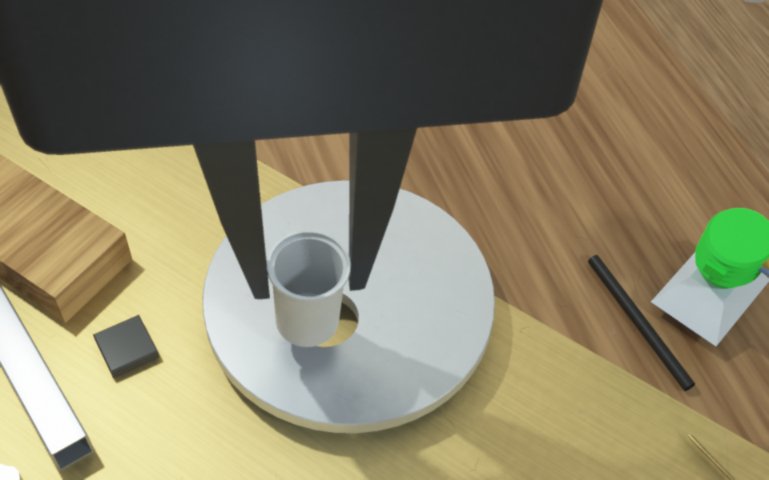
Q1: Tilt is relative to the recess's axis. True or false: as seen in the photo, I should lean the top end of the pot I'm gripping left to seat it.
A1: True
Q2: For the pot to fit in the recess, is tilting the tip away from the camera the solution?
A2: No
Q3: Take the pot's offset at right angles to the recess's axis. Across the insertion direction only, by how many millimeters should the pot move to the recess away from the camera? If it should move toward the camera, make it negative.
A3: +8.3 mm
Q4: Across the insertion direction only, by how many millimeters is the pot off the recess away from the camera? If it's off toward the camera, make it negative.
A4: -8.3 mm
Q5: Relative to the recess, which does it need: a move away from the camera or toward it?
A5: away
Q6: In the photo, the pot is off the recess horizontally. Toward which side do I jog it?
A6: The right side
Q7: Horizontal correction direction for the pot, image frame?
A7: right
